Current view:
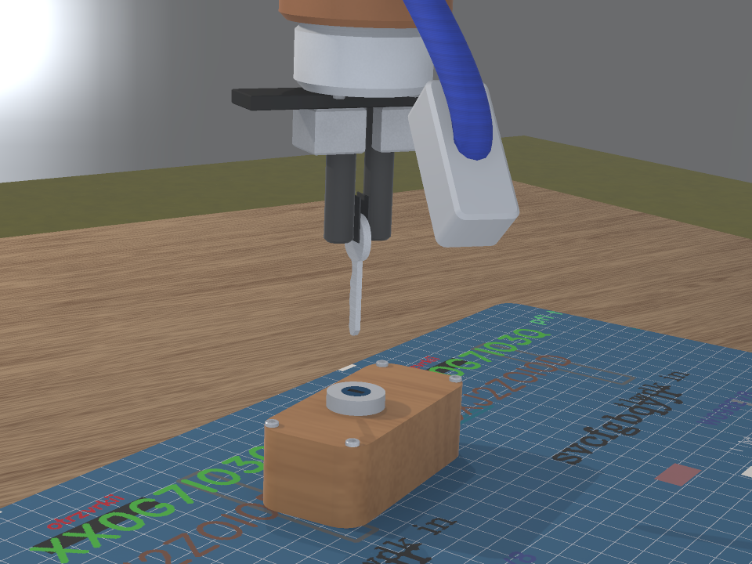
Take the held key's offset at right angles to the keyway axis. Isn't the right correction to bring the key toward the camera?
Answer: Yes
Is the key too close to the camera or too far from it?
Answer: Too far
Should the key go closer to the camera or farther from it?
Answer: Closer
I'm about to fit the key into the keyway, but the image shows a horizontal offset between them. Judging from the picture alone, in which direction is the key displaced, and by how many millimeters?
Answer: Left, 1.9 mm.
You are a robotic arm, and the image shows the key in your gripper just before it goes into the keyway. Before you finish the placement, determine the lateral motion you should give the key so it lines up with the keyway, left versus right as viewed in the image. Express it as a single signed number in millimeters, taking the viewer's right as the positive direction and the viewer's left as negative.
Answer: +1.9 mm
